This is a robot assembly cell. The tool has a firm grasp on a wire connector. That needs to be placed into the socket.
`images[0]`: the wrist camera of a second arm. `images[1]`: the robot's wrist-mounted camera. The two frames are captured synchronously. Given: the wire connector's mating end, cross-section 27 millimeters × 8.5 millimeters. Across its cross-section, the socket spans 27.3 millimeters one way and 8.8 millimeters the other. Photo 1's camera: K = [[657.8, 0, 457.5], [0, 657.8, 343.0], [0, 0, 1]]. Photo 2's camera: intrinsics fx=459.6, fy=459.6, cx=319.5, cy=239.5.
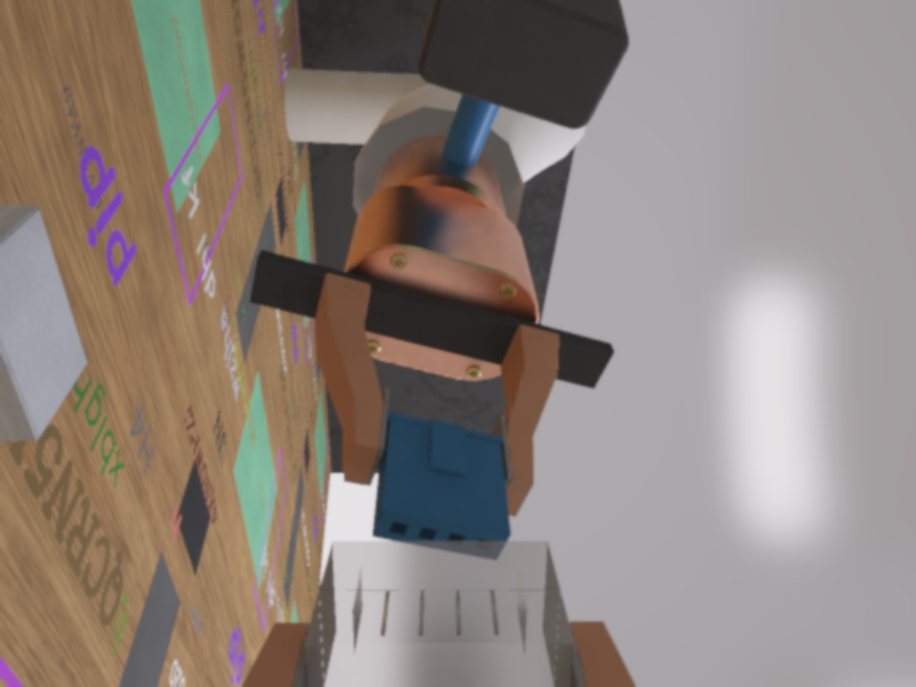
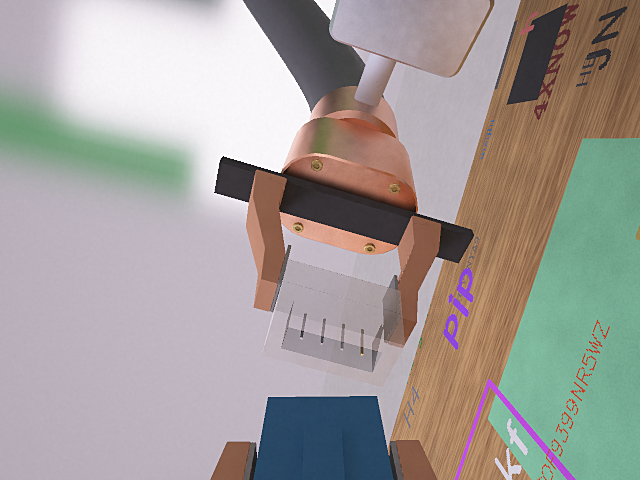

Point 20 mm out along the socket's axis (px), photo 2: [325, 410]
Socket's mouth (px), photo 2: [331, 350]
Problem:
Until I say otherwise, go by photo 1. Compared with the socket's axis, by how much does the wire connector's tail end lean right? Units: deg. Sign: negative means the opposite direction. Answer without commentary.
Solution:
-1
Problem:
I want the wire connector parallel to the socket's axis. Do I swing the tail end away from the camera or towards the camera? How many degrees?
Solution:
Away, 17°
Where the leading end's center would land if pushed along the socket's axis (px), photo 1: [441, 597]
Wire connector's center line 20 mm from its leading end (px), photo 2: [323, 471]
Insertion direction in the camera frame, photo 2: [0.09, -0.54, 0.84]
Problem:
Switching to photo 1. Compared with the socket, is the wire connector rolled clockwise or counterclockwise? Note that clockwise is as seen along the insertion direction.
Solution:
Counterclockwise
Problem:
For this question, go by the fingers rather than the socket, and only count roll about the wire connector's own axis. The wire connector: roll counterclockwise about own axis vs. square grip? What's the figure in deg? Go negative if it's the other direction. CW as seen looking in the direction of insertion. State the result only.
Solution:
0
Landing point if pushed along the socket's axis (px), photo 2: [328, 355]
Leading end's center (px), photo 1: [441, 536]
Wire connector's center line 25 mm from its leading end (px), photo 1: [440, 450]
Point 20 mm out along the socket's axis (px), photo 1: [440, 522]
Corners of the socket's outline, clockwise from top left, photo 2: [288, 327], [382, 352], [372, 372], [281, 348]
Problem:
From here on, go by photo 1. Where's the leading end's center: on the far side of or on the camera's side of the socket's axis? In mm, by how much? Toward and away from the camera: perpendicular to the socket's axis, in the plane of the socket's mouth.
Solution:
Far side, 2.2 mm
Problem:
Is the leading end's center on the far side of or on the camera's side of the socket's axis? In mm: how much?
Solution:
Far side, 2.2 mm
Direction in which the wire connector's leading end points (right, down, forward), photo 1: [0.03, 0.56, -0.83]
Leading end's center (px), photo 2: [322, 410]
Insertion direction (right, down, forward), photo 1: [0.02, 0.30, -0.95]
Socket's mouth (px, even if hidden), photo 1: [440, 586]
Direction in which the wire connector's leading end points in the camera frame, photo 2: [0.00, -0.28, 0.96]
